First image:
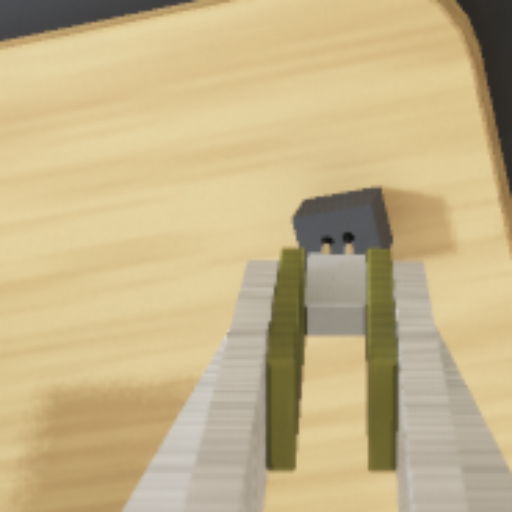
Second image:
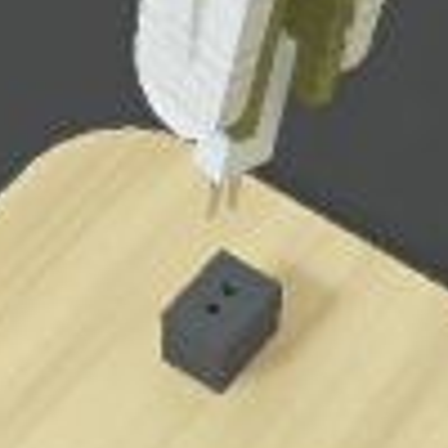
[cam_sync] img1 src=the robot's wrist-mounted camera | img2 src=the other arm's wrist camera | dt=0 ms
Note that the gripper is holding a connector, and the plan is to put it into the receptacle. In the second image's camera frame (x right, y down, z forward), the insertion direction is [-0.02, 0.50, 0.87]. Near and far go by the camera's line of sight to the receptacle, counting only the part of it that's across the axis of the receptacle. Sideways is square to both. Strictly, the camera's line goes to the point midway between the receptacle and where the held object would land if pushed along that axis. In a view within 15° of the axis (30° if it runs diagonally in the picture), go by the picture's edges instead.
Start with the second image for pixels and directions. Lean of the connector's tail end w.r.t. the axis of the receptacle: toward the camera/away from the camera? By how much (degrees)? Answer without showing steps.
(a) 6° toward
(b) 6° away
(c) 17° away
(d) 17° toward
b
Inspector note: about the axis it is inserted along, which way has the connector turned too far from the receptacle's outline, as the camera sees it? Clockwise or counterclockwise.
clockwise
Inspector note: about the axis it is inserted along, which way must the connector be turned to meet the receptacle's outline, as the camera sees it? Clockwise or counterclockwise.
counterclockwise
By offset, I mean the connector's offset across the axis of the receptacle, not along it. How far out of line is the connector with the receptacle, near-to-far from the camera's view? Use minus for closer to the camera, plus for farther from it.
+2.9 mm
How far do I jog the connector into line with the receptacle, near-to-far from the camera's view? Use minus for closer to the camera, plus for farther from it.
-2.9 mm
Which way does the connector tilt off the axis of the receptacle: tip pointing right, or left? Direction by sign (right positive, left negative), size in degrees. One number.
-8
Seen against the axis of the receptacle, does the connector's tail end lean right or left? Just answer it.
right
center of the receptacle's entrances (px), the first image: [337, 240]
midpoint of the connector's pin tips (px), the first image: [337, 247]
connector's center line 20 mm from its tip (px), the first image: [335, 319]
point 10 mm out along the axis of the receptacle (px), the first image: [321, 270]
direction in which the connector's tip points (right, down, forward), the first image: [-0.04, -0.34, 0.94]
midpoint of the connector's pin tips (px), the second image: [220, 211]
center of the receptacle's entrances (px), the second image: [221, 298]
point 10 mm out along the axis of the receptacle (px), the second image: [224, 231]
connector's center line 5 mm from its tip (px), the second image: [229, 171]
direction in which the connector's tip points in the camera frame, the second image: [-0.16, 0.58, 0.80]
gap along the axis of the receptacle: 9.2 mm
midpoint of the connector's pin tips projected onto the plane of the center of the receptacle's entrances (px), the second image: [218, 273]
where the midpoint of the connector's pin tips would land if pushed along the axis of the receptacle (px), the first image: [351, 221]
